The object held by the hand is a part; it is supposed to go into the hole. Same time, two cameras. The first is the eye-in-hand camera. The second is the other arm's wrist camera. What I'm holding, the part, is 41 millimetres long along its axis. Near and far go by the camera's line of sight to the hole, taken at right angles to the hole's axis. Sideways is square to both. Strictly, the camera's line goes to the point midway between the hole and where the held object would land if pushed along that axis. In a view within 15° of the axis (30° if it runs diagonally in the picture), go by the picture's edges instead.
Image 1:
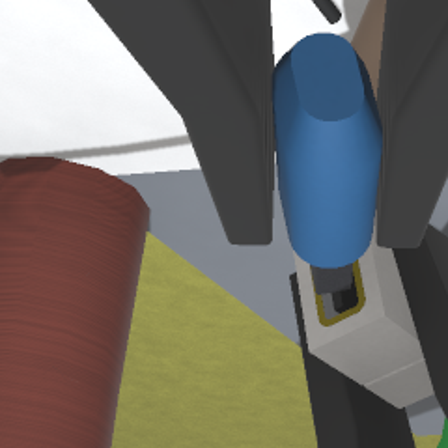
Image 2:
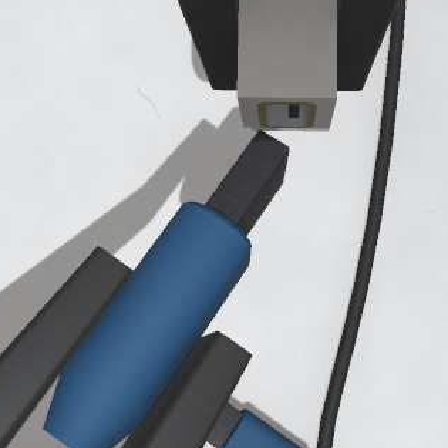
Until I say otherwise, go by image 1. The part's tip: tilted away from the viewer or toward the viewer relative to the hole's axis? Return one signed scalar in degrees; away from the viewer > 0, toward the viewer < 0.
30
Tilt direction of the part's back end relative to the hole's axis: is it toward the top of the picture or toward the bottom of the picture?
up
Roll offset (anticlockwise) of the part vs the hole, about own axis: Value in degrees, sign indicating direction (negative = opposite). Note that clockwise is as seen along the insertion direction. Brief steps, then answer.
Across its tip, its midline runs from (307,252) to (341,246)
Matched to the hole, that would run from (307,253) to (341,246)
So it's rolled about 0°
Answer: 0
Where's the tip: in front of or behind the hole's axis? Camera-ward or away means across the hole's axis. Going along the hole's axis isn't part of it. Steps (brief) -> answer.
Image 1: tip at (324,249), hole at (335,272)
Image 2: tip at (272,156), hole at (286,115)
Let g be the gap along the axis, d the offset away from image 1's camera, and s the offset downward in image 1
s ≈ -1.5 mm
In image 1 it looks 2.9 mm out along the axis: 0.68 g + 0.73 d + 0.01 s = 2.9
In image 2 it looks 5.2 mm out along the axis: 0.98 g + 0.18 d - 0.12 s = 5.2
Solving: g = 5.3 mm, d = -0.9 mm
Answer: in front
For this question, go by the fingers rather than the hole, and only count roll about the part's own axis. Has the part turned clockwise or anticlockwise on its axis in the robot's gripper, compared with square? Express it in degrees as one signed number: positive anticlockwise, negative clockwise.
13
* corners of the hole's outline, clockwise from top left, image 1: (312,242), (344,225), (359,304), (325,321)
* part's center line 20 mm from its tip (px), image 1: (325,178)
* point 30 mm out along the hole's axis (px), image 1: (188,161)
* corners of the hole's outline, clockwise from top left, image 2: (265,104), (308,104), (306,126), (267,126)
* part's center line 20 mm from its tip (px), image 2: (180,286)
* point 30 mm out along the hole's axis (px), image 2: (284,357)
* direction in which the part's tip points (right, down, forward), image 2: [0.53, -0.76, 0.38]
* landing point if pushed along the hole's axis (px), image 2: (272,115)
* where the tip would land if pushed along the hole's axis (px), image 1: (346,267)
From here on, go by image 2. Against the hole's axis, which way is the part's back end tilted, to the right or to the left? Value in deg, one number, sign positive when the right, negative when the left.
-32
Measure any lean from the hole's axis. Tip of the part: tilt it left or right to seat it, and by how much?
Left by 32°
